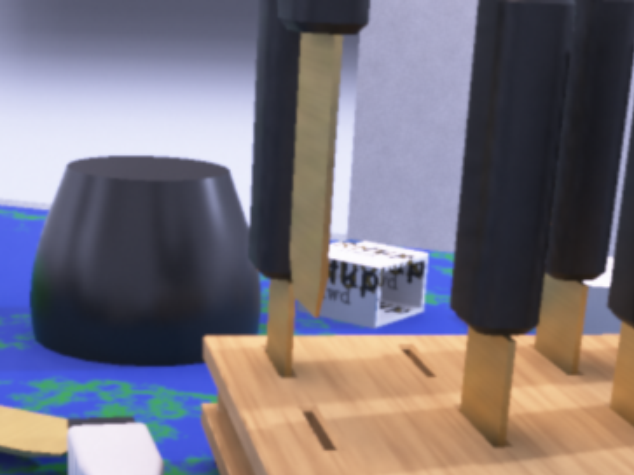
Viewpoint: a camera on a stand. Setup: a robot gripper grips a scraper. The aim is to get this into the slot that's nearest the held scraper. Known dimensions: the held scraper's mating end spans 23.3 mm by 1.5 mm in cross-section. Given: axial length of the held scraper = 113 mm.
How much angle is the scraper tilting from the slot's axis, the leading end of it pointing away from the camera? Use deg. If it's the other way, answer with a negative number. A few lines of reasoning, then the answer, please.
If it were straight, the scraper would be seen about 76° from end-on
It's seen about 76° from end-on
Its rear end leans 76 - 76 = 0°
Answer: 0
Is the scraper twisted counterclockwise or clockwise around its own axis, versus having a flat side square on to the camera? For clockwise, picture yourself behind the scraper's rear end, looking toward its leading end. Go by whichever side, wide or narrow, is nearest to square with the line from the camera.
Counterclockwise
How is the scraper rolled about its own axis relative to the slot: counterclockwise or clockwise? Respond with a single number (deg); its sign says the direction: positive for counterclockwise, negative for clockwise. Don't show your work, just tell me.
+3
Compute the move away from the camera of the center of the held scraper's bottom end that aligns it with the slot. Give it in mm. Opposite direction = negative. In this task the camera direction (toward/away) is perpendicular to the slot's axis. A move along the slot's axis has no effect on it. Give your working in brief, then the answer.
Leading end at (305, 306), slot at (319, 427)
Gap along the axis ≈ 22.3 mm
Pushed straight in, it lands at (299, 414)
Its miss has a component of 11.2 px away from the camera
Scale that way ≈ 1.66 px/mm
Offset = 11.2 / 1.66 = 6.7 mm
Answer: -6.7
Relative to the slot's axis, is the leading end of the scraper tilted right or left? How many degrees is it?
0 degrees
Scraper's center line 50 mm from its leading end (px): (320, 39)
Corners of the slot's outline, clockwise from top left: (301, 407), (312, 407), (339, 448), (327, 449)
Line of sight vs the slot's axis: 71 degrees
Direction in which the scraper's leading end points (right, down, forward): [-0.04, 0.94, 0.33]
